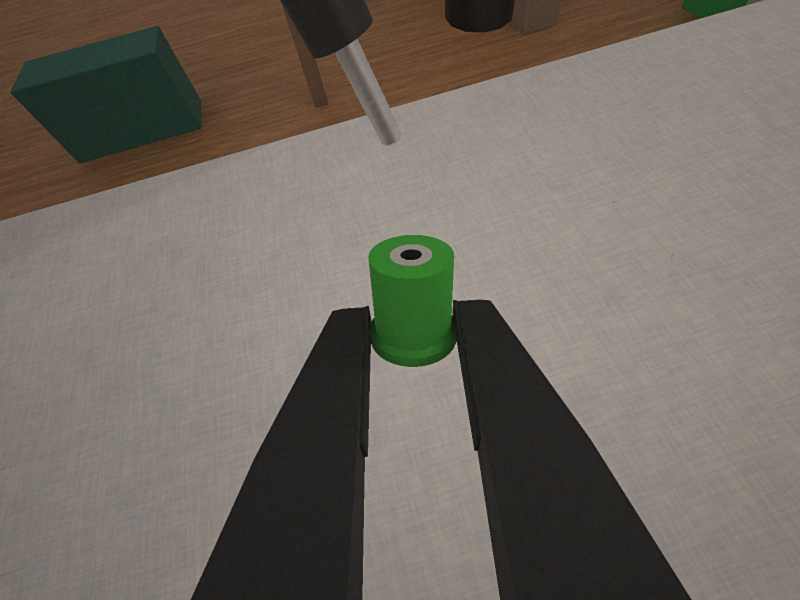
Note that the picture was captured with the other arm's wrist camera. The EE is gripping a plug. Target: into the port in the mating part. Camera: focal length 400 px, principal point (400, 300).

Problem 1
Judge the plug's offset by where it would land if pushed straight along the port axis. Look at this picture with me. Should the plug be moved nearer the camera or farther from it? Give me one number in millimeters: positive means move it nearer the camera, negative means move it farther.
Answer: +1.3 mm

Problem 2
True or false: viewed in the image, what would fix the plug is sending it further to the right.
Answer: True

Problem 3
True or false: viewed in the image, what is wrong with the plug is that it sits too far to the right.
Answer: False

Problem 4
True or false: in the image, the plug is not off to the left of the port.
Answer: False

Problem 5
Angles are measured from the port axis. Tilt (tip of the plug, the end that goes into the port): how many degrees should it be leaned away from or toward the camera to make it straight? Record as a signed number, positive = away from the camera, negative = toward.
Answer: -14°

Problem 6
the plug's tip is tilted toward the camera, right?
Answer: no

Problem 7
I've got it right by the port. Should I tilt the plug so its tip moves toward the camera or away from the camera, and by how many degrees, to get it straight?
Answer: Tip toward the camera, 14°

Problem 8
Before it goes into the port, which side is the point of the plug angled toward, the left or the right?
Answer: It's angled toward the right.
